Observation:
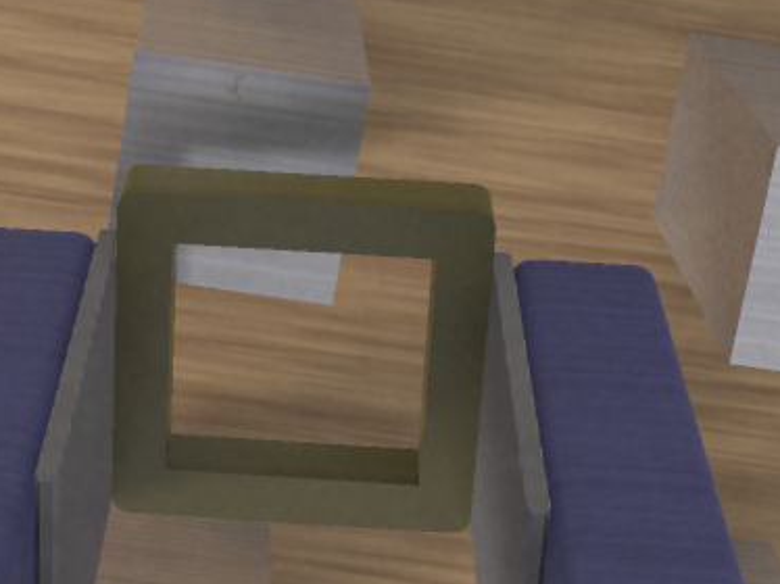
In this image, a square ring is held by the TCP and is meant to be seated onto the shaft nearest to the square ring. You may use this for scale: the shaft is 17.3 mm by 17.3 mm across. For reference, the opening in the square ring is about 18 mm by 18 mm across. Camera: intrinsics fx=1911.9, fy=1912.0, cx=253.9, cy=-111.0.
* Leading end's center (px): (299, 333)
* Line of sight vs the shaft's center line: 20.7°
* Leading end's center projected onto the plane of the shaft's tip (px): (298, 300)
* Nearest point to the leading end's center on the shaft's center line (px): (233, 207)

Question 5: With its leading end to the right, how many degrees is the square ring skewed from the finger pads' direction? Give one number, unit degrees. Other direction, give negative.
0.0

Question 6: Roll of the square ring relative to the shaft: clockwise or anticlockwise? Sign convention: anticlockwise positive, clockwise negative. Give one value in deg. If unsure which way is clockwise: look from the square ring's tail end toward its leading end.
6.4

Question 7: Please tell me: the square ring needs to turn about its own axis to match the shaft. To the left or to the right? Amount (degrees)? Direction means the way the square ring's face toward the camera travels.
Right, 6.4°

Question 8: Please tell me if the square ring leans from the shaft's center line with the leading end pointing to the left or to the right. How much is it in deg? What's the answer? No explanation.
Right, 2.6°

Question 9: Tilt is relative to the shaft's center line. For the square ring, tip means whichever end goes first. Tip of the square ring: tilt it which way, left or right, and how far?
2.6° to the left

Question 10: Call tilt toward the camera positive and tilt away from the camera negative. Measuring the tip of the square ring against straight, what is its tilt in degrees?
+6.1°

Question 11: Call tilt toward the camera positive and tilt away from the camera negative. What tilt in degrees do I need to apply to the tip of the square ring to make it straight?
-6.1°

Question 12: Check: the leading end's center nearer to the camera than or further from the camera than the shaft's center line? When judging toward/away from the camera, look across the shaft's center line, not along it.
Further

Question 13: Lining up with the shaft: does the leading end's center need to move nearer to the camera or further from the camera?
Nearer
